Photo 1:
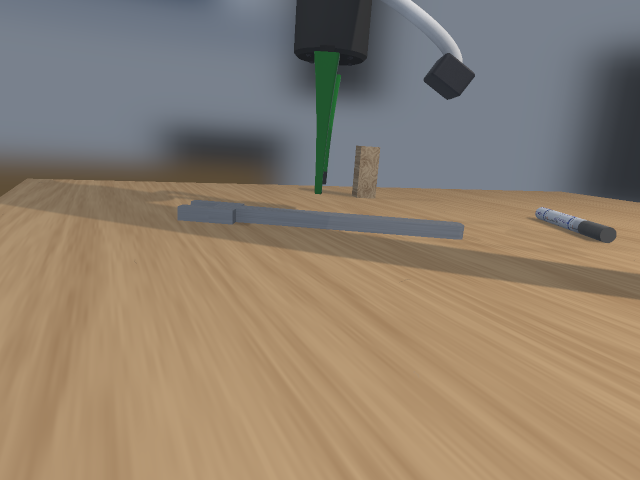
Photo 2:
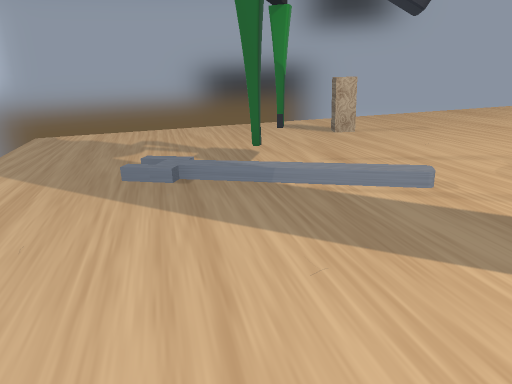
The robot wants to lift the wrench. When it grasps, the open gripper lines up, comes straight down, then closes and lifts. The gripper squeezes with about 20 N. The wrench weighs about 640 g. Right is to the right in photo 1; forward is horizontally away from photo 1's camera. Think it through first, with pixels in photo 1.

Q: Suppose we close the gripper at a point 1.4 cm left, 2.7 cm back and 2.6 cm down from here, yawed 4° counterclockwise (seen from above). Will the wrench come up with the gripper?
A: Open fingertips: [305, 210] and [303, 227]
Their height above the table: 0.7 cm
Way in: clear.
The fingers overlap it by 0.6 cm from their tips.
Width at the pads: 2.1 cm
Once gripped, the pads press on it head-on.
Weight: about 640 g
Center of mass: [310, 219], 0.5 cm horizontally from the middle of where it's gripped
The pads can hold that.
Answer: Yes
